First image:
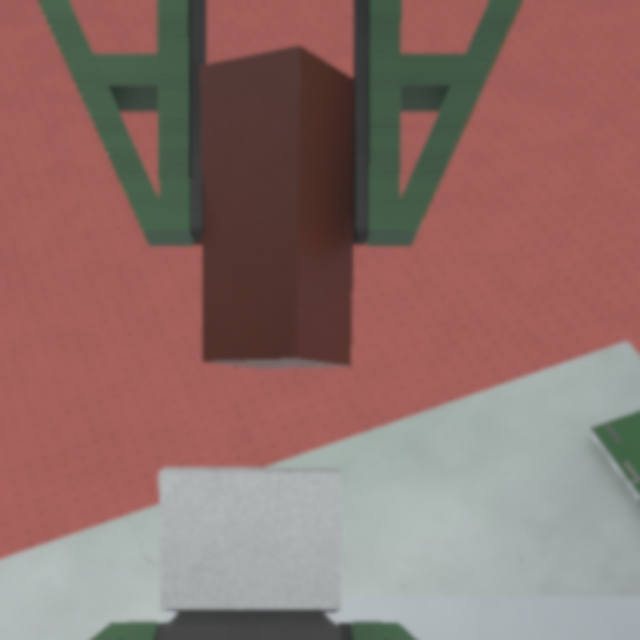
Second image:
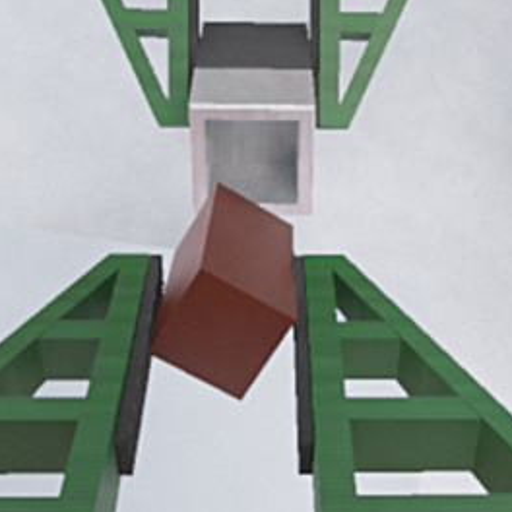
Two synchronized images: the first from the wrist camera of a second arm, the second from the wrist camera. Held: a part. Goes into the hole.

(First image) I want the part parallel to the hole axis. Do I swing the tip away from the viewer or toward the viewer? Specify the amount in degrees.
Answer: toward, 10.2 degrees
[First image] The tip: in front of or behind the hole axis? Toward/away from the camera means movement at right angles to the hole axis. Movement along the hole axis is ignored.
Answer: behind
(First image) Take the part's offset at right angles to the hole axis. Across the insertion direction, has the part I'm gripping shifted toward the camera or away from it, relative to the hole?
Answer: It has shifted away from the camera.
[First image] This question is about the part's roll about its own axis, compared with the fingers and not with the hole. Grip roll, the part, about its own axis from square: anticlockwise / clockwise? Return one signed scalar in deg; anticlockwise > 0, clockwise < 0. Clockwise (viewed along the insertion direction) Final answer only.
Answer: -30.8
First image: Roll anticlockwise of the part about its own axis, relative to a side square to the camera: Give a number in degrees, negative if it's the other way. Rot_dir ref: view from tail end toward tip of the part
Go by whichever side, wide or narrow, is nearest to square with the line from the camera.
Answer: -31.9
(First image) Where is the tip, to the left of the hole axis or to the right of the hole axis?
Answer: right
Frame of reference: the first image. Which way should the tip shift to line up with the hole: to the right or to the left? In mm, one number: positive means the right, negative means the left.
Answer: -2
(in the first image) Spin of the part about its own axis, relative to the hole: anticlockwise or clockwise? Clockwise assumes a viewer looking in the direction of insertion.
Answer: clockwise
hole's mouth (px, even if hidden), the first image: [254, 480]
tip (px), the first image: [278, 364]
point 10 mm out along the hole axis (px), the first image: [254, 376]
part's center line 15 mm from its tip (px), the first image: [279, 205]
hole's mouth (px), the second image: [252, 163]
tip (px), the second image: [233, 238]
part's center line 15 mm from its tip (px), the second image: [227, 287]
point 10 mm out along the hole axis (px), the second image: [251, 199]
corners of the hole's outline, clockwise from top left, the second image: [204, 119], [300, 120], [298, 204], [207, 203]
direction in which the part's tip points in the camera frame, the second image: [-0.03, -0.42, 0.91]
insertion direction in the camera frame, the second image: [-0.03, -0.57, 0.82]
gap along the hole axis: 12 mm
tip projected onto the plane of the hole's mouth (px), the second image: [236, 191]
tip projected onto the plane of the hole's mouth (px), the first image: [278, 486]
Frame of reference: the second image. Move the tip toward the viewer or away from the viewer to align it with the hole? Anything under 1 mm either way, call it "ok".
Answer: toward
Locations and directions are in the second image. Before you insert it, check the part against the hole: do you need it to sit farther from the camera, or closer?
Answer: Closer
